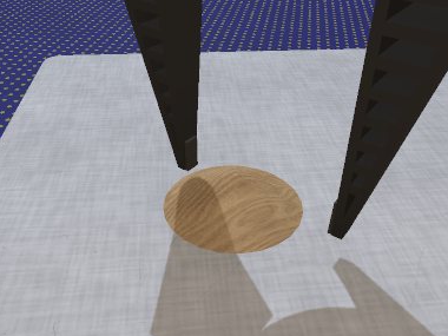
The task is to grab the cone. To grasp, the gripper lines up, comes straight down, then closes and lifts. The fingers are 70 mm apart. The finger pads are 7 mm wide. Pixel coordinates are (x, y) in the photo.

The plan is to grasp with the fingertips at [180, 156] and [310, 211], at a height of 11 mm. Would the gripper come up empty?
Yes
